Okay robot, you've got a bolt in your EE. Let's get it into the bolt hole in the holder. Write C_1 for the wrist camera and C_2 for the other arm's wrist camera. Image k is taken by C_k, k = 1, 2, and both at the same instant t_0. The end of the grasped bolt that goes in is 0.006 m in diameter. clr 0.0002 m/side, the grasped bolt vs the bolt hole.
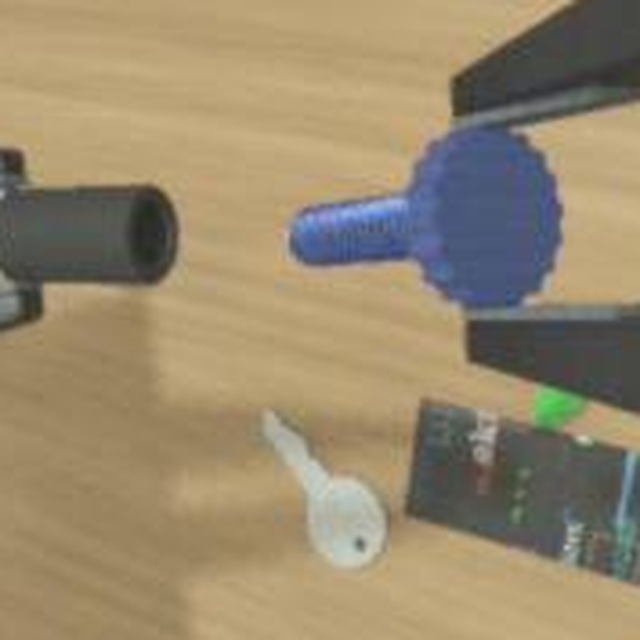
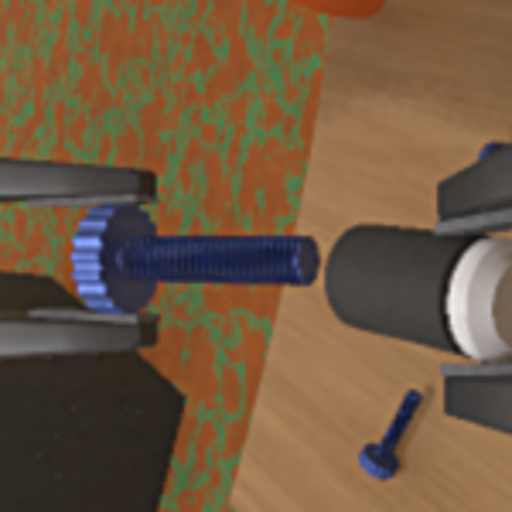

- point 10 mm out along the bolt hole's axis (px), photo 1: [233, 235]
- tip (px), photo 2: [309, 260]
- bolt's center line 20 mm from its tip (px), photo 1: [427, 223]

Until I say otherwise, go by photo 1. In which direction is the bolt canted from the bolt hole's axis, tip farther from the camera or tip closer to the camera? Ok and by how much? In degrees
30.1° farther

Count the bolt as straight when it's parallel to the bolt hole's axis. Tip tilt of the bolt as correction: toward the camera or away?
As correction, the tip should be tilted 30.1° toward the camera.
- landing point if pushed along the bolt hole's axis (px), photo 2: [394, 274]
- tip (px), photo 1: [310, 237]

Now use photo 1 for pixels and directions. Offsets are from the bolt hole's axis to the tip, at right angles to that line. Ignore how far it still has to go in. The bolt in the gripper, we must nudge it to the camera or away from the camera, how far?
To the camera, 3.9 mm.

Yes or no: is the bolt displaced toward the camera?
No
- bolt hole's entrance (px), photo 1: [153, 235]
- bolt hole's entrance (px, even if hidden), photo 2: [364, 276]
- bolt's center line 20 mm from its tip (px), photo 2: [170, 259]
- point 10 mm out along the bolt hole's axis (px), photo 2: [313, 267]
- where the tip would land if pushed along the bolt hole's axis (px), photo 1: [174, 236]

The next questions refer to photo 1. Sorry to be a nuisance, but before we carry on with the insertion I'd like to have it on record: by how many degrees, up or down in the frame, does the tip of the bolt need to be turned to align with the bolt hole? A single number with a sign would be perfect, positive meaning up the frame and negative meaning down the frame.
+3.5°

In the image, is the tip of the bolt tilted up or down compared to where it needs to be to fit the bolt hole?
down
